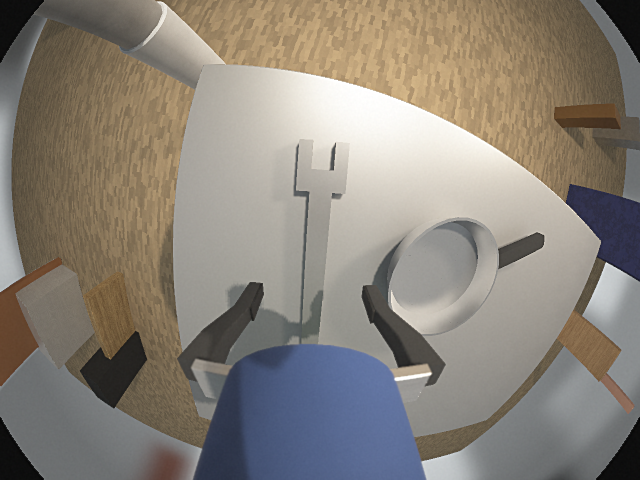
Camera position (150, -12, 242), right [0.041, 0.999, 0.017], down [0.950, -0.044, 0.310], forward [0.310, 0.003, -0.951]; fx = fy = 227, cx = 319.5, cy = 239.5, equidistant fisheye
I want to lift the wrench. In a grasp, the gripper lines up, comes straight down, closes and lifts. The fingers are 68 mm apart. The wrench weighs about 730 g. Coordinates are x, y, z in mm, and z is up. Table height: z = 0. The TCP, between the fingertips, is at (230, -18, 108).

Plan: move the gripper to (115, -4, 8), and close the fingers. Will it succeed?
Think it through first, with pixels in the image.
Open fingertips: (288, 133) and (355, 135)
Their height above the table: 8 mm
Way in: clear.
Between the pads: nothing. They close 2 mm to the side of it.
Answer: No.
